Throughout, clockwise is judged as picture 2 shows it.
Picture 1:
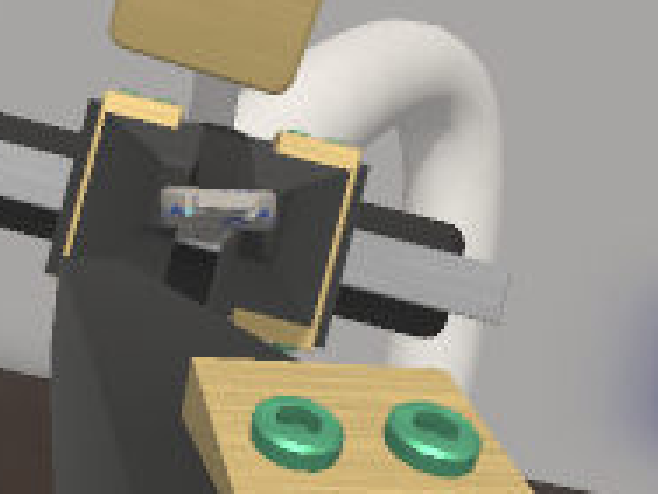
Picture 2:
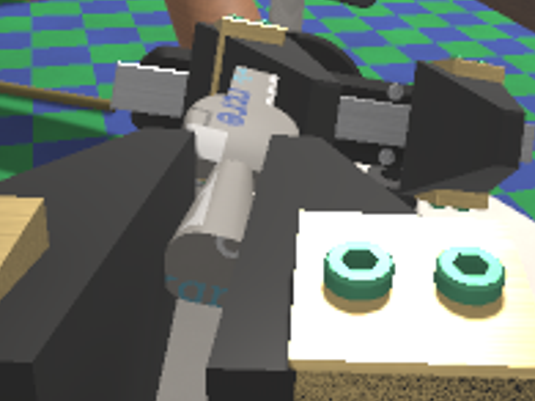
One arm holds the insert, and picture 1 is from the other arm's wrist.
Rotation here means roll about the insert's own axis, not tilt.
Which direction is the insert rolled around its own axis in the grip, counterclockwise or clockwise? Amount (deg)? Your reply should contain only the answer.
12° clockwise

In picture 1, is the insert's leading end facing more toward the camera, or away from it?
Toward
